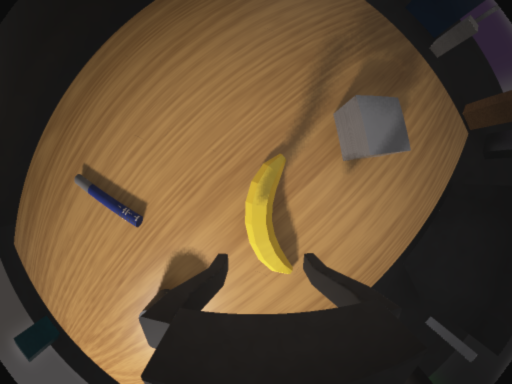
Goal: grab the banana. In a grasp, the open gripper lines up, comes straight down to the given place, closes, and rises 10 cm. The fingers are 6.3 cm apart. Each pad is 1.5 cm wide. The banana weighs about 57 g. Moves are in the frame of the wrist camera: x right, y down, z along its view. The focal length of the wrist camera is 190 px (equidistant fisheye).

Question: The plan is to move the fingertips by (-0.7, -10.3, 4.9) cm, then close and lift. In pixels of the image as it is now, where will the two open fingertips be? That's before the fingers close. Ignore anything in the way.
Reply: (227, 150) and (286, 150)

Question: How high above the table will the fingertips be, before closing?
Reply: 1.0 cm

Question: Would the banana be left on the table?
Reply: Yes

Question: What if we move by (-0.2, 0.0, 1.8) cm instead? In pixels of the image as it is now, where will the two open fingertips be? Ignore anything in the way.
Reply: (228, 255) and (296, 255)

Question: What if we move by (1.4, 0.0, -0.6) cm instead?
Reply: (244, 265) and (321, 263)
